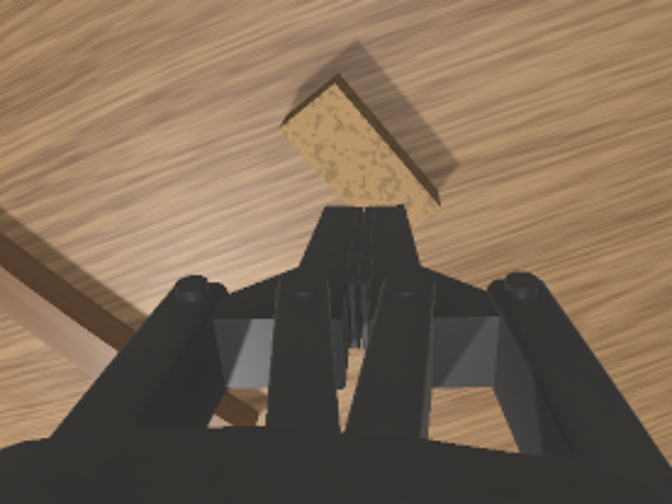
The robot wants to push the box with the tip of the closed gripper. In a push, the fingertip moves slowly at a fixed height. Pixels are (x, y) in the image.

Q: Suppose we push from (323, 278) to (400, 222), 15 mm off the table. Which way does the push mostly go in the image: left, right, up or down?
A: right

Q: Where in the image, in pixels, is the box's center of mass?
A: (362, 161)

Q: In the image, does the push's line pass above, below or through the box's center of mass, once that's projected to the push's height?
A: Below it

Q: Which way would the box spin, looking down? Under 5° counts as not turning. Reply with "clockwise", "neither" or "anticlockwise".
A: anticlockwise
